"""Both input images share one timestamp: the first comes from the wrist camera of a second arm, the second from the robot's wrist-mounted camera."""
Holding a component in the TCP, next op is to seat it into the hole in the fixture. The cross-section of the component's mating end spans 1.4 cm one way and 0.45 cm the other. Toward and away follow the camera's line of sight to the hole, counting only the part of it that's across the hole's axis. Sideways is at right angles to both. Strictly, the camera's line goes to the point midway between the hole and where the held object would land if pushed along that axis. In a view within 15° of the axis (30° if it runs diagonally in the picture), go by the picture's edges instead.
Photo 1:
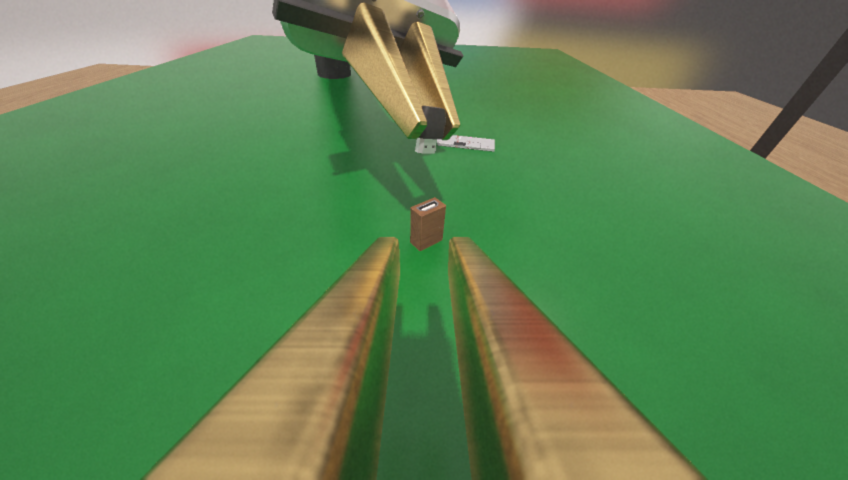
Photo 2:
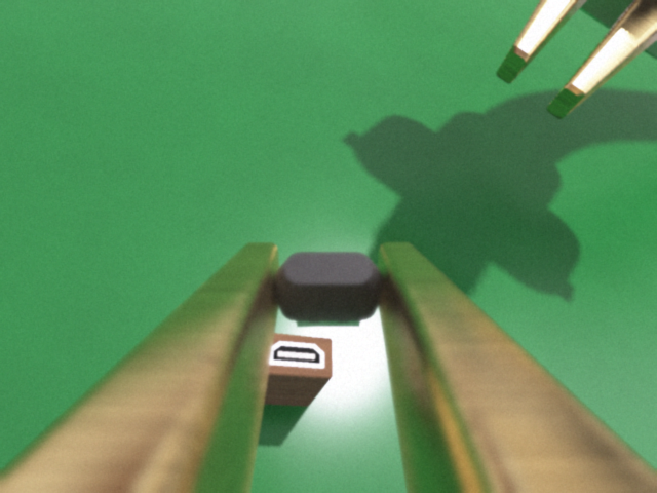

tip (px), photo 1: [426, 152]
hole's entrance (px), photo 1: [428, 206]
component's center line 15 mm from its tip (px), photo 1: [430, 127]
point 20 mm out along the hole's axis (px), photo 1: [430, 180]
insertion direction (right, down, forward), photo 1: [-0.04, 0.75, 0.66]
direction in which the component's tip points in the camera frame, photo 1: [-0.16, 0.88, 0.45]
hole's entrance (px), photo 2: [297, 354]
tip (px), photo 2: [328, 317]
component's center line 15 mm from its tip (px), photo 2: [328, 292]
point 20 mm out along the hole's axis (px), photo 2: [311, 327]
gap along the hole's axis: 37.0 mm
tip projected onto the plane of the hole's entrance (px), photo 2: [297, 371]
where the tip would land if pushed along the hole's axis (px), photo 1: [423, 202]
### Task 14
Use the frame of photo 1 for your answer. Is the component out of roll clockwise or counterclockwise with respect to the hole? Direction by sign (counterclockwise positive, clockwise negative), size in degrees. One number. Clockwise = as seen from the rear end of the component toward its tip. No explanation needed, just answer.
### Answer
0
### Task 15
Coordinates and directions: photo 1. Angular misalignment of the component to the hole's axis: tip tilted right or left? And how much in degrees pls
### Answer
7° left
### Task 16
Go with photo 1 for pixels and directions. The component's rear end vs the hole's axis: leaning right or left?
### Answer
right
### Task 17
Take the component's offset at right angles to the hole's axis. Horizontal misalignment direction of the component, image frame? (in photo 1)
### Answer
left
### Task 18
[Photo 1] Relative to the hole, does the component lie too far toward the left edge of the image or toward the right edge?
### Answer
It lies too far toward the left edge.
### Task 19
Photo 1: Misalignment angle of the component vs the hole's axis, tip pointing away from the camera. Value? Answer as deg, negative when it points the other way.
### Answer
-14
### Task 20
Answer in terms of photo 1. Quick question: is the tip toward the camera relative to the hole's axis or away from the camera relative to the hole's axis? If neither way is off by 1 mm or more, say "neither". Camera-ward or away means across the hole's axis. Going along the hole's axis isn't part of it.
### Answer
away
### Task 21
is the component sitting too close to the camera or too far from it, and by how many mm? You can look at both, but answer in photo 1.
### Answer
too far from the camera, 3.8 mm
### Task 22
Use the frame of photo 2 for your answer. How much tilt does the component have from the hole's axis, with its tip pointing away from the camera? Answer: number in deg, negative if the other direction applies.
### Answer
12
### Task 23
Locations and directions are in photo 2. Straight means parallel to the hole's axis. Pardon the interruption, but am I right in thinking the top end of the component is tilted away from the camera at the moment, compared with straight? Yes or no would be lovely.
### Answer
No
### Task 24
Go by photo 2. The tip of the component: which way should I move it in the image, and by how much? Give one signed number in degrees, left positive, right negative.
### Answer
10°
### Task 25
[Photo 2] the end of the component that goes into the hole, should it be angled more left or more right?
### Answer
left
